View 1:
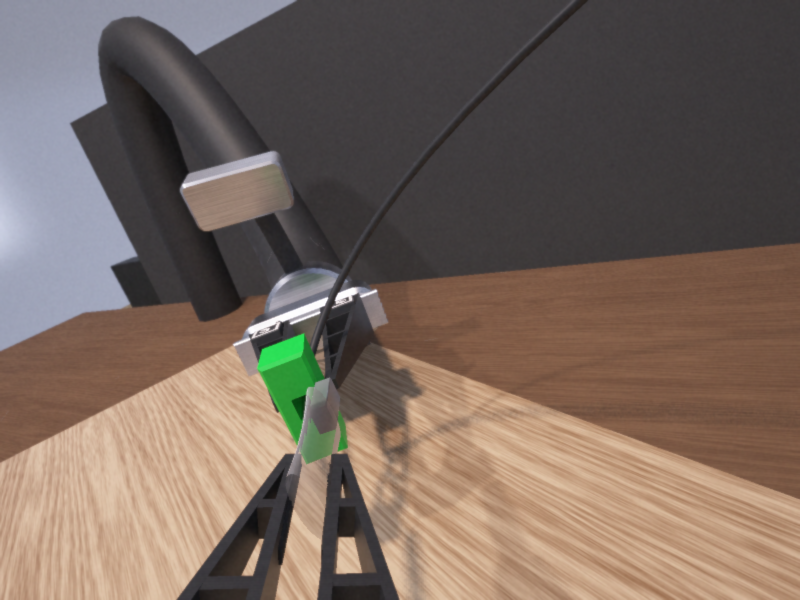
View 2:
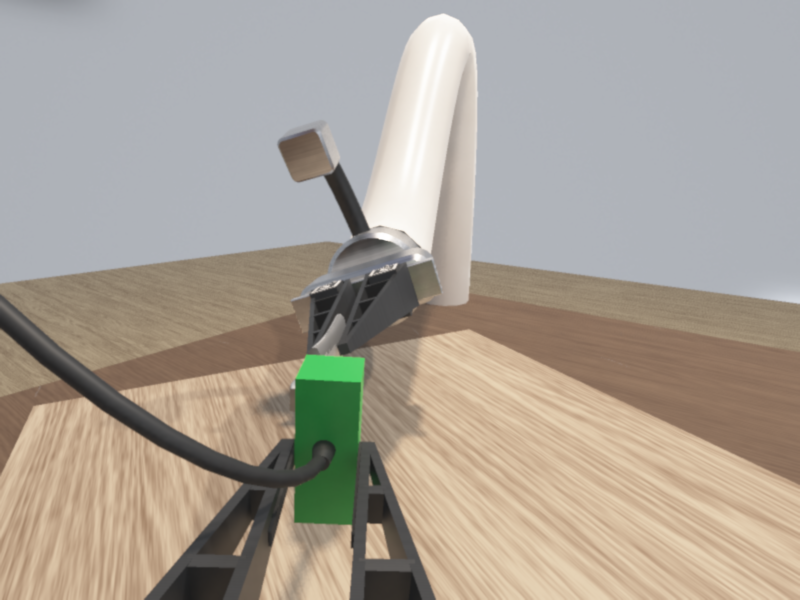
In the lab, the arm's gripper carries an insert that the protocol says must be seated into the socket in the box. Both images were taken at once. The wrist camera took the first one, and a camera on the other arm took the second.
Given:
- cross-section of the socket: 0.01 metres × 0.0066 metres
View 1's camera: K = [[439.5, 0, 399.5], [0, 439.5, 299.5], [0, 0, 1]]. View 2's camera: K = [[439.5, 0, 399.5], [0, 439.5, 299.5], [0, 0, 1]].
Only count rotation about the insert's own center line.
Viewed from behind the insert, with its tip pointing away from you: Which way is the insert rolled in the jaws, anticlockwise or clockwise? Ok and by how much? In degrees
23° anticlockwise
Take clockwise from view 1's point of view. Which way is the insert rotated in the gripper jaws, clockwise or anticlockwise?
Anticlockwise
